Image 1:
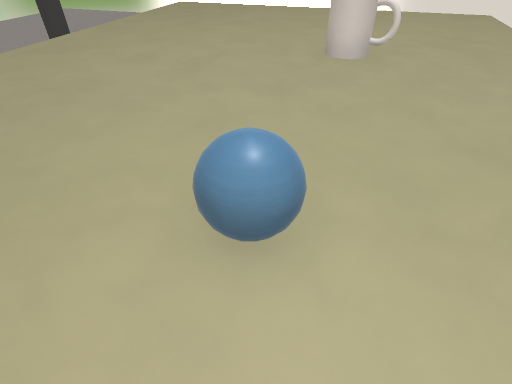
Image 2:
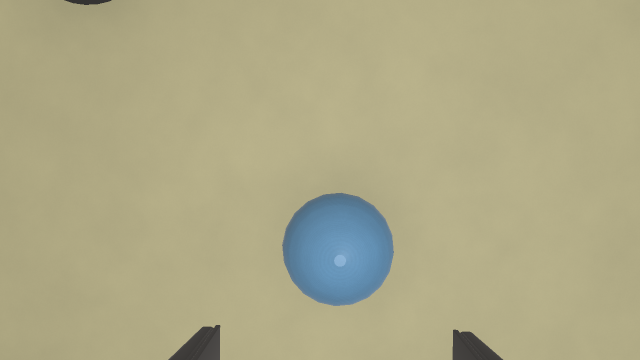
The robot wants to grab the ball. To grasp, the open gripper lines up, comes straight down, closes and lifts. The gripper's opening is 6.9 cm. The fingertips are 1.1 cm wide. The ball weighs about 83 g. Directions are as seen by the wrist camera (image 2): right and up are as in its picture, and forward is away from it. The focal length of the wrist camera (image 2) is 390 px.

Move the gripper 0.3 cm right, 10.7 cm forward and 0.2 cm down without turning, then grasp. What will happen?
It's held firmly, and lifts cleanly.

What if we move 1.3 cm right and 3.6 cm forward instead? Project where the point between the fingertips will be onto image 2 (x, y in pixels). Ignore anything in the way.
[365, 306]

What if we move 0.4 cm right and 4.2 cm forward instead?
[342, 301]

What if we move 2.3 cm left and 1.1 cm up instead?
[258, 306]

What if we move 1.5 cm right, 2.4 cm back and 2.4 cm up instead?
[403, 284]

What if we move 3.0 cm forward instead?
[332, 310]

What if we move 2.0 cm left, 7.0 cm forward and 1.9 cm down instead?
[287, 323]

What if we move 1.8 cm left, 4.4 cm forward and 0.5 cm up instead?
[288, 286]
